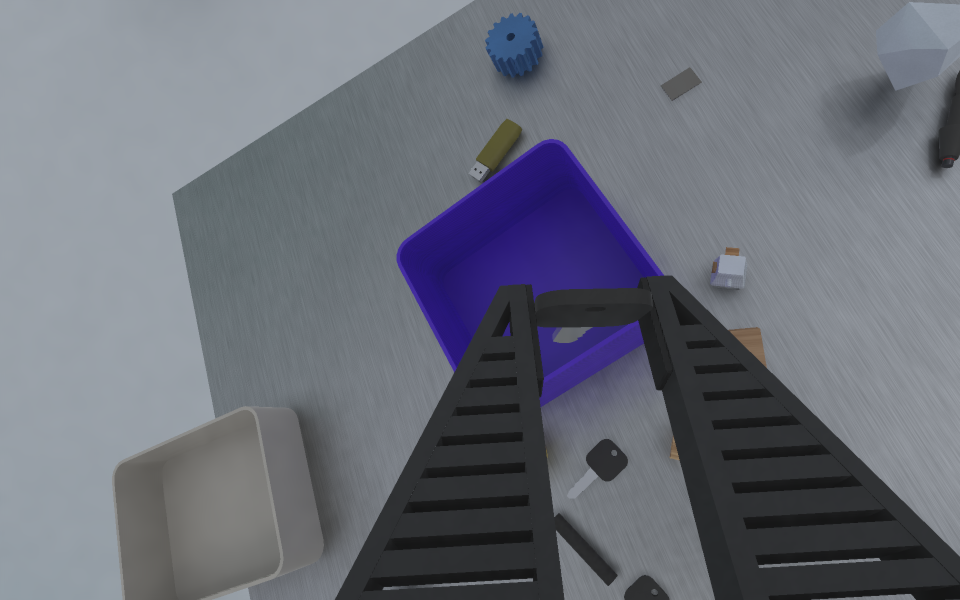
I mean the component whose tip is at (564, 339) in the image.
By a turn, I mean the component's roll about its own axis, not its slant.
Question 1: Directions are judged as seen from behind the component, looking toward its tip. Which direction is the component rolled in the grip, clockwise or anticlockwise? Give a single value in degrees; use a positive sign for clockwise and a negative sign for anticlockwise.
2
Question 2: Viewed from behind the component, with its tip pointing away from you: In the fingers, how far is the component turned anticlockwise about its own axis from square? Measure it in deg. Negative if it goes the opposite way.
-2
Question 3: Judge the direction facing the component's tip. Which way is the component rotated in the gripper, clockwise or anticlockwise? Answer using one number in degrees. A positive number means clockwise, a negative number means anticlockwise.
-2
